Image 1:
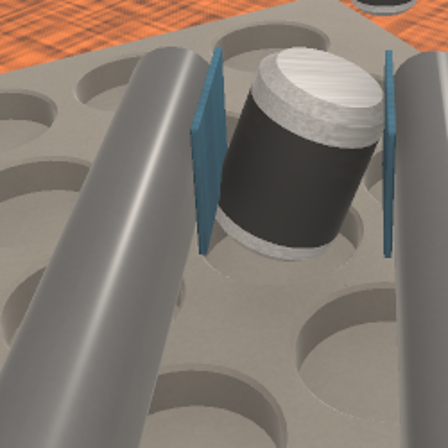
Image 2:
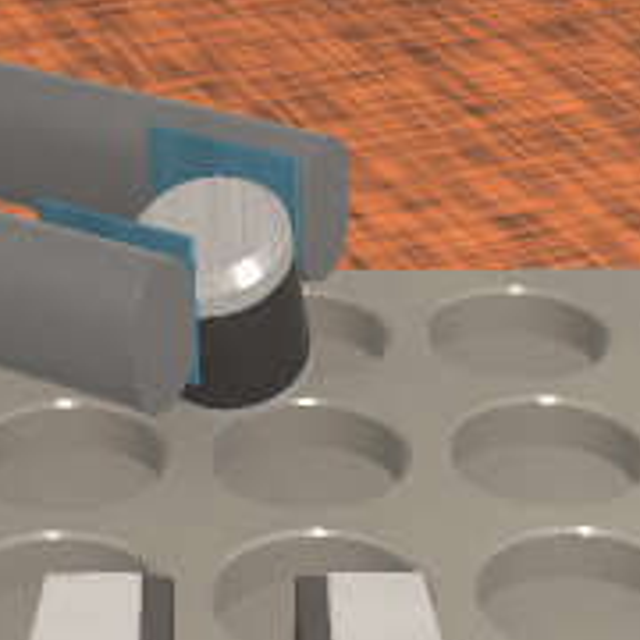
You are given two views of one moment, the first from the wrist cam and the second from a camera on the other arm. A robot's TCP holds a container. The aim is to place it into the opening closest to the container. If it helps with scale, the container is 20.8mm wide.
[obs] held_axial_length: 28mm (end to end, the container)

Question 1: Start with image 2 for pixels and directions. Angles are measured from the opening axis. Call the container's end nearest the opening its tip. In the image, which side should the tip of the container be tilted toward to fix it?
Left
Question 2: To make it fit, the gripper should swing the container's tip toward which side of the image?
Left
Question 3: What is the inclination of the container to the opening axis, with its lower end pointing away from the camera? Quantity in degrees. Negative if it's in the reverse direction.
+20
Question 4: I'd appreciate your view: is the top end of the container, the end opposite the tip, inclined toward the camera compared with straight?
Yes
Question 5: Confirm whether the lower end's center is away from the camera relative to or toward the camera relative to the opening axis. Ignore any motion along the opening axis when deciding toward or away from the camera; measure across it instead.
Away
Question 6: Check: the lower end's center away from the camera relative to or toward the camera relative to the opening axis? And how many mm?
Away, 6.1 mm
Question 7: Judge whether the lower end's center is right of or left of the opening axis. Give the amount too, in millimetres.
Left, 9.6 mm
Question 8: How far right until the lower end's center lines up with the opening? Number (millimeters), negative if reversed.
+9.6
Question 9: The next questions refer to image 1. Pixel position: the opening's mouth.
x=280, y=230
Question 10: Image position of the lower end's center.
x=269, y=226
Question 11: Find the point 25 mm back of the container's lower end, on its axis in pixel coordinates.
x=323, y=93
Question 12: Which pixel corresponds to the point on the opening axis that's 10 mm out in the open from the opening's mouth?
x=277, y=181
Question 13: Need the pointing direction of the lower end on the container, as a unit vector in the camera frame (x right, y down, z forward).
[-0.35, 0.86, 0.36]
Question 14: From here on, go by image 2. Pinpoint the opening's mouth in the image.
x=307, y=451
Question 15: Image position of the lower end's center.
x=239, y=370
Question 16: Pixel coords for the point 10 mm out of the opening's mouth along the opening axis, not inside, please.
x=309, y=388
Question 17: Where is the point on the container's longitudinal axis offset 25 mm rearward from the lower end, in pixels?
x=210, y=241
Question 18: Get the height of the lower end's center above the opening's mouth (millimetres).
9.2 mm
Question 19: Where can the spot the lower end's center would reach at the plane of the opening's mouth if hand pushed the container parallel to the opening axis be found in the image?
x=239, y=427
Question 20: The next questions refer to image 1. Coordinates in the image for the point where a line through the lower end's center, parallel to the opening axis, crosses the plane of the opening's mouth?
x=271, y=272
